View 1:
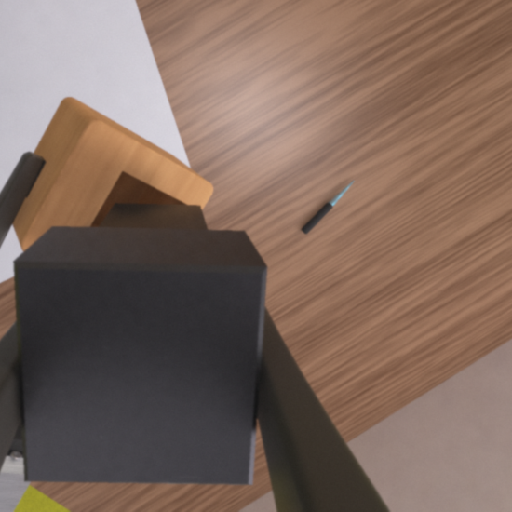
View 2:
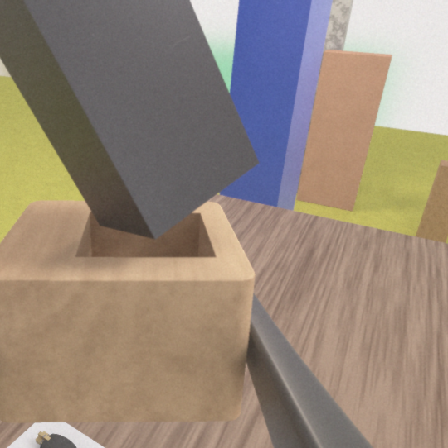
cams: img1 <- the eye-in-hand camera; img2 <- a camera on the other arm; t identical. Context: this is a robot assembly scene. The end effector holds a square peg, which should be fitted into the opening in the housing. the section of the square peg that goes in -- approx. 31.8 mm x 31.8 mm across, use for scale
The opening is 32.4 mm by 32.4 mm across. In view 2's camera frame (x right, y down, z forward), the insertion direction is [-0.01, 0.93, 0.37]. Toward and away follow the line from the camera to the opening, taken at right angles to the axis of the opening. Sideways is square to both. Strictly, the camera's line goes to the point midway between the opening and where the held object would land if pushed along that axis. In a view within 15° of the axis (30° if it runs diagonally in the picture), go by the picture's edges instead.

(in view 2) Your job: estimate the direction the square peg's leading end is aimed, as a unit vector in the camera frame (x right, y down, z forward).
[0.45, 0.82, 0.35]
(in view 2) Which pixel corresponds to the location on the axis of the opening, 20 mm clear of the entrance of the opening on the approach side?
[146, 156]
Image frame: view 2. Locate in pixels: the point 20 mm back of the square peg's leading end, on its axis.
[136, 124]
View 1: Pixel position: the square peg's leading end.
[157, 245]
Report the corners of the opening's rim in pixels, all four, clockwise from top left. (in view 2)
[90, 212], [200, 212], [216, 257], [75, 257]
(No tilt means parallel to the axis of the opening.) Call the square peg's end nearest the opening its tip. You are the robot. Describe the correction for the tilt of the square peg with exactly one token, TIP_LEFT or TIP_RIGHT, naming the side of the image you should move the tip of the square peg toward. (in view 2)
TIP_LEFT
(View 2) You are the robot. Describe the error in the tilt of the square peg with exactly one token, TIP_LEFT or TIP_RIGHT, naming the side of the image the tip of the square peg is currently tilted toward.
TIP_RIGHT
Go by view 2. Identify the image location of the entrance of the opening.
[145, 232]
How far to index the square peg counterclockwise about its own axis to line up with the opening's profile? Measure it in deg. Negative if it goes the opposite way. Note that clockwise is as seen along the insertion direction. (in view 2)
-30
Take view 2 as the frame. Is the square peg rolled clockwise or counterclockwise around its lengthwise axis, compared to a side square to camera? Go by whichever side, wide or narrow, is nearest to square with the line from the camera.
counterclockwise
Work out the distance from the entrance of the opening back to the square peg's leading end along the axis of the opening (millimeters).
10.2
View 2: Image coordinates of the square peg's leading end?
[173, 196]
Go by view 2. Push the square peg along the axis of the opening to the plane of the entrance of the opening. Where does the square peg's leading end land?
[172, 234]
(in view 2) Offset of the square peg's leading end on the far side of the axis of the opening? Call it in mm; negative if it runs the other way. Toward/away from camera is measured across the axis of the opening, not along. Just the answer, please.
-1.4
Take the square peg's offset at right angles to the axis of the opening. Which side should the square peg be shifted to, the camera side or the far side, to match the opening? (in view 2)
The far side, 1.4 mm.
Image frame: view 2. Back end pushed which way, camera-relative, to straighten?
Away from the camera.
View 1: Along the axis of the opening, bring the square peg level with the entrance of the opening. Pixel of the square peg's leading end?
[147, 234]
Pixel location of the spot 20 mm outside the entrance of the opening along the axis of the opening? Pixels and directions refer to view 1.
[154, 247]
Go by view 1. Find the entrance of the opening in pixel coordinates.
[135, 224]
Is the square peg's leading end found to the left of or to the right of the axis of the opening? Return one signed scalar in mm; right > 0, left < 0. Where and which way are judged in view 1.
1.0
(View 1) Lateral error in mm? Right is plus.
1.0 mm
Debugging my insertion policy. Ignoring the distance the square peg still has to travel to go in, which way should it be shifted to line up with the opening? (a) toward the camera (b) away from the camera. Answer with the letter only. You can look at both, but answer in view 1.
a
